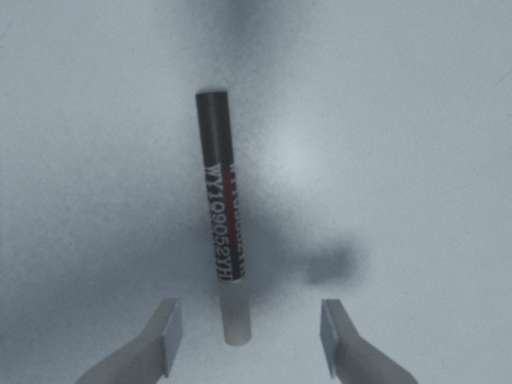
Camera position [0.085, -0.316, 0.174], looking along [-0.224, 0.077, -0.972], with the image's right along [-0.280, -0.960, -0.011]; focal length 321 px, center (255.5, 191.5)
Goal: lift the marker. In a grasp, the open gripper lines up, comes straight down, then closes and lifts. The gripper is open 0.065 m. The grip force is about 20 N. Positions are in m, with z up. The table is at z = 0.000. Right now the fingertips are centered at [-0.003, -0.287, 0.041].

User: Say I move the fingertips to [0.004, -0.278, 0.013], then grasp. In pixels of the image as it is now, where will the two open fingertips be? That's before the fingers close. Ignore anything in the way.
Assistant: [174, 277] and [291, 278]

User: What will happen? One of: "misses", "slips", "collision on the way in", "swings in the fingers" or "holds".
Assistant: slips

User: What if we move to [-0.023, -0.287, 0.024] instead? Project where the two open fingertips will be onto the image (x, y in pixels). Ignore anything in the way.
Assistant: [201, 327] and [323, 328]

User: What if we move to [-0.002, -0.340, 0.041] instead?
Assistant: [291, 285] and [434, 286]

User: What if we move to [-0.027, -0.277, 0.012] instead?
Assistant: [191, 323] and [304, 324]
